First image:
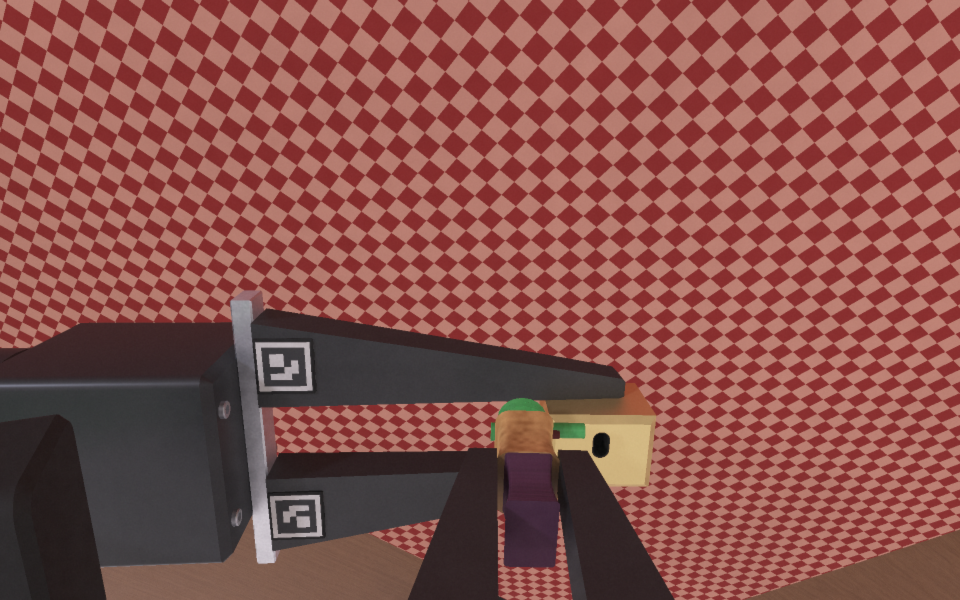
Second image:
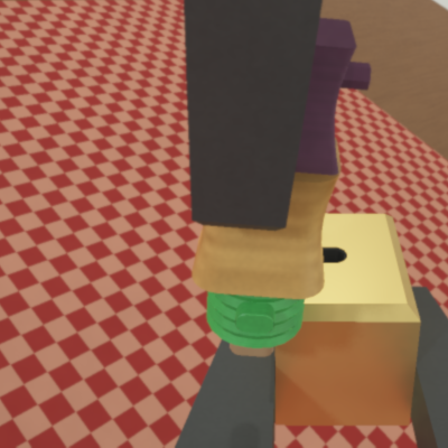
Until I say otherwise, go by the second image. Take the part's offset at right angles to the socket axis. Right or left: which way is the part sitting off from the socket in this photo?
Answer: left
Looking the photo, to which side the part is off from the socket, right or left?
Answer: Left
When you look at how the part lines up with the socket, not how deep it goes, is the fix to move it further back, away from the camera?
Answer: Yes
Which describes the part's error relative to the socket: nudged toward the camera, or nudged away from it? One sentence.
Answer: It's nudged toward the camera.
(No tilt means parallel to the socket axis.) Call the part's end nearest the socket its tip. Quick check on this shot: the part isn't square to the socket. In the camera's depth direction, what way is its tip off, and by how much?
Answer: Away from the camera, 2°
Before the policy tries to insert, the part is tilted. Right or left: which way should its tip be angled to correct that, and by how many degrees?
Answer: Right, 5 degrees
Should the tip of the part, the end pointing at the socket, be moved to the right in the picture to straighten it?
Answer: Yes
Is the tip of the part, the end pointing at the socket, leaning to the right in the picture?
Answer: No
